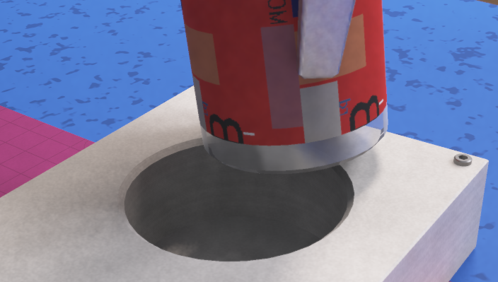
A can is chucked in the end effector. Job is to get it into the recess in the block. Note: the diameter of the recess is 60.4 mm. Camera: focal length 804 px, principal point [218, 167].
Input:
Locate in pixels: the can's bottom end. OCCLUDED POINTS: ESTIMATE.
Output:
[294, 136]

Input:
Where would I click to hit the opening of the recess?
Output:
[235, 189]

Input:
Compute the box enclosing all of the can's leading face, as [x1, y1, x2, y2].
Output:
[211, 104, 380, 174]

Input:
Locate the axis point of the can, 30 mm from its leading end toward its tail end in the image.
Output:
[284, 35]

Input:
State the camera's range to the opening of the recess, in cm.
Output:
21.7 cm

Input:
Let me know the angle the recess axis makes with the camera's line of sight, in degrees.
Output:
58°

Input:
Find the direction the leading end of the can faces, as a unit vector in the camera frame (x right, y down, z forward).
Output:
[0.13, 0.90, 0.42]

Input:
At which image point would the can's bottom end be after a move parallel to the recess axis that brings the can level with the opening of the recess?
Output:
[294, 152]

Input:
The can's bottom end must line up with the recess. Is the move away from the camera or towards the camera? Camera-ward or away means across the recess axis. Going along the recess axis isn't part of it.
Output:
Towards

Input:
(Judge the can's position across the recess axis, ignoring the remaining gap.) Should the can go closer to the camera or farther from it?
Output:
Closer

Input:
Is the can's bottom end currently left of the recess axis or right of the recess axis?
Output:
Right

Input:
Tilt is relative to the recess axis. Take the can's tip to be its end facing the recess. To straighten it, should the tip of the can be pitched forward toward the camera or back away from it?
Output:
The tip should be pitched back away from the camera.

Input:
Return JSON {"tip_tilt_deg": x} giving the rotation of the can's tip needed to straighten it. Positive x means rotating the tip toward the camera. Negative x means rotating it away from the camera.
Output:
{"tip_tilt_deg": -5}

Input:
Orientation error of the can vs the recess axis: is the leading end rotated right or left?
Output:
Right

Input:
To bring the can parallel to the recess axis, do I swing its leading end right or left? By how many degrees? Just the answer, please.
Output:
Left, 6°
